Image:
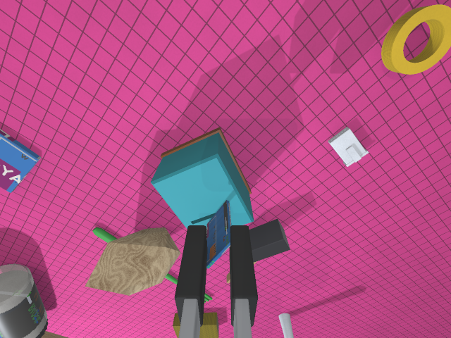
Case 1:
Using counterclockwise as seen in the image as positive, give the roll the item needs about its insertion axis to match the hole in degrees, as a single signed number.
-33
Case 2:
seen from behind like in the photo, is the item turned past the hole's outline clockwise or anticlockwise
anticlockwise
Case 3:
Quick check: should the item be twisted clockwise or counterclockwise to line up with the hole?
clockwise
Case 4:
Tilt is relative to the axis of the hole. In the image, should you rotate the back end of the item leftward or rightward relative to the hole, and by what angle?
Leftward, 2°
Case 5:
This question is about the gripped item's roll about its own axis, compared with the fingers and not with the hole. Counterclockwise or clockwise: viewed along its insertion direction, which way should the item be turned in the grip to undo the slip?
It should be turned counterclockwise in the grip.
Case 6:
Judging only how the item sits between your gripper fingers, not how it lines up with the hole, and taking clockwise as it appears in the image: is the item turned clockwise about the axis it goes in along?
Yes
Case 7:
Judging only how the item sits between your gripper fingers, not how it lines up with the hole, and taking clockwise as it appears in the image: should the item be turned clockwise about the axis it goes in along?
No
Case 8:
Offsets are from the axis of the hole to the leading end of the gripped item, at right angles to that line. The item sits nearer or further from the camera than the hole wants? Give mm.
Nearer, 5 mm.
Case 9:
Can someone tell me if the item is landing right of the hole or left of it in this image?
It's landing right of it.
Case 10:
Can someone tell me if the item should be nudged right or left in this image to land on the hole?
It should be nudged left.
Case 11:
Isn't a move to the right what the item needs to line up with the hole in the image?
No
